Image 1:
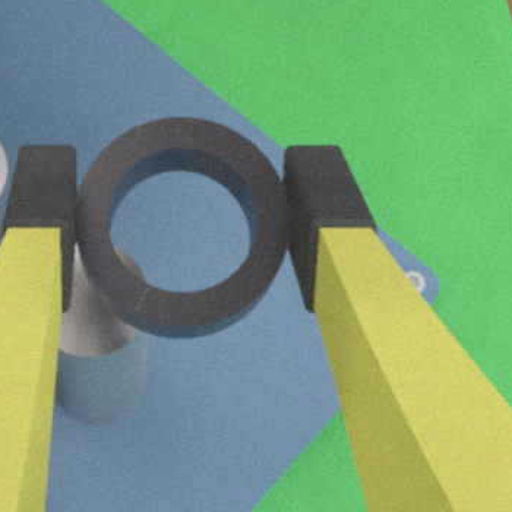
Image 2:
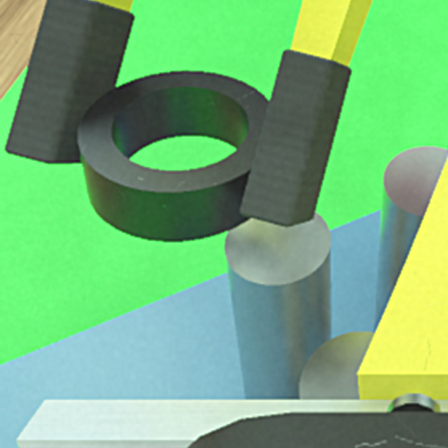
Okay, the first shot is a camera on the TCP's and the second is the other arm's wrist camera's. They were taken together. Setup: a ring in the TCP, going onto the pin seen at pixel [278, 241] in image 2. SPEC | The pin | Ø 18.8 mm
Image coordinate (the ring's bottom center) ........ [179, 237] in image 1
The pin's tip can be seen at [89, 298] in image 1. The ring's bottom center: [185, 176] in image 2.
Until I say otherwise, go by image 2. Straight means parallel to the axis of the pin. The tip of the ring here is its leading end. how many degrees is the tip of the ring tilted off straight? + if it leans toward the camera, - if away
+5°
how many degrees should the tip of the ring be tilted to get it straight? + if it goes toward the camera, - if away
-5°
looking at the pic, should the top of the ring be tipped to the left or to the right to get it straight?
left
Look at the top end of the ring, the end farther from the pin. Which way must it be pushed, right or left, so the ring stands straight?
Left
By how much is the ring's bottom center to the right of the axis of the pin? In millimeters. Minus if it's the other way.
-13.8
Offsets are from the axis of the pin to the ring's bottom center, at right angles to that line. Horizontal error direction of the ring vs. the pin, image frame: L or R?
L
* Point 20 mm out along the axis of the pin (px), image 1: [85, 258]
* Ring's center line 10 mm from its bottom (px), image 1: [182, 220]
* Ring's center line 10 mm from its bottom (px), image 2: [182, 130]
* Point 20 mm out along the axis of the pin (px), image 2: [273, 167]
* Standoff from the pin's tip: 17.0 mm
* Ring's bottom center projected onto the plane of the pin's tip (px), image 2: [196, 239]
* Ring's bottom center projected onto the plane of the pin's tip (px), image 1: [175, 273]
